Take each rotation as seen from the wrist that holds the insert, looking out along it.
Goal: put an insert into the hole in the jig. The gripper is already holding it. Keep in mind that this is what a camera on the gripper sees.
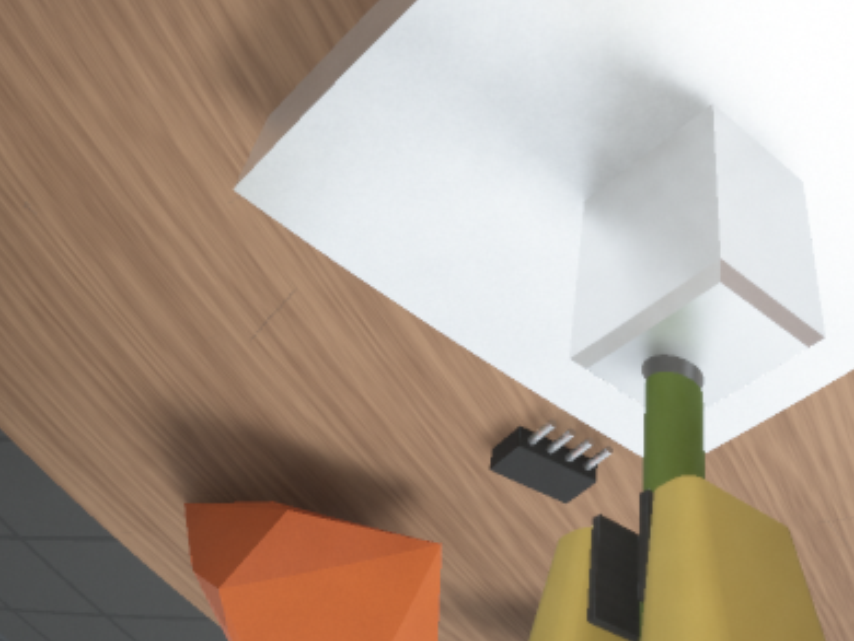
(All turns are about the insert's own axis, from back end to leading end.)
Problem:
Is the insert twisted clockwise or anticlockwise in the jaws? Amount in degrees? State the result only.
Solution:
0°
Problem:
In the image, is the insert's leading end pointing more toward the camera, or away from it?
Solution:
Away
